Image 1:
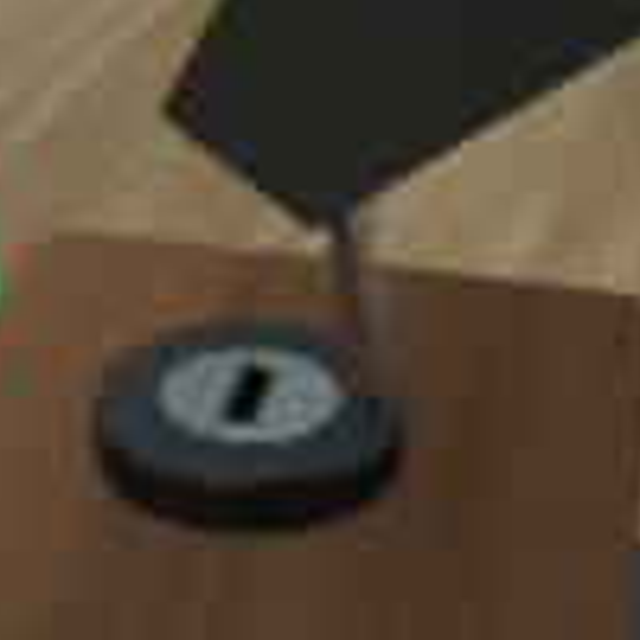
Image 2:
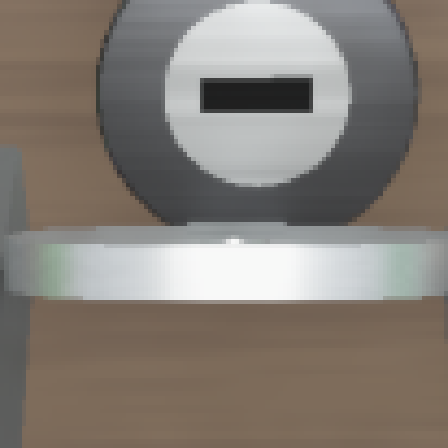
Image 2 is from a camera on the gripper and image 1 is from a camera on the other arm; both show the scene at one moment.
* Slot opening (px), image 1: [249, 394]
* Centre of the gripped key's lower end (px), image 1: [379, 405]
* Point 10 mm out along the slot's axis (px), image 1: [250, 278]
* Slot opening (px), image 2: [257, 94]
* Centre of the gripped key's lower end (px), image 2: [242, 233]
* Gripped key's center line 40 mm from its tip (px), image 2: [234, 264]
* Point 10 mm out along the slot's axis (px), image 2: [256, 116]
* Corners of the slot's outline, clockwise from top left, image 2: [200, 77], [313, 76], [313, 112], [200, 112]
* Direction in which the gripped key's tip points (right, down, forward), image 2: [0.00, -0.03, 1.00]
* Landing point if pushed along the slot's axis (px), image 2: [242, 230]
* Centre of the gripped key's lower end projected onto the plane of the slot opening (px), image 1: [378, 419]
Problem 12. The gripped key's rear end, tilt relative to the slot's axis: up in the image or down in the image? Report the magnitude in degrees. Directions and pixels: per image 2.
Up, 10 degrees
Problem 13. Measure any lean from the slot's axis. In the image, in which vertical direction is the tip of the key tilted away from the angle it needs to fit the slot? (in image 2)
Down
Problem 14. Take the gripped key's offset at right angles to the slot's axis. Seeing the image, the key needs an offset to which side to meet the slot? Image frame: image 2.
The right
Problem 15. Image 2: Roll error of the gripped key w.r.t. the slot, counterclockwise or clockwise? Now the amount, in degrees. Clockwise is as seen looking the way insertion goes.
0 degrees
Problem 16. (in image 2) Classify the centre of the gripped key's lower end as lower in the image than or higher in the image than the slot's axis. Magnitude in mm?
Lower, 10.2 mm
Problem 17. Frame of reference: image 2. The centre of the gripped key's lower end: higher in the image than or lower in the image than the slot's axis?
Lower
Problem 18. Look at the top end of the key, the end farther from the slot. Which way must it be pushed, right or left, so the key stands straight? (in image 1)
Right
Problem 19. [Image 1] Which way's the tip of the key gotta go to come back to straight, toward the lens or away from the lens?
Away
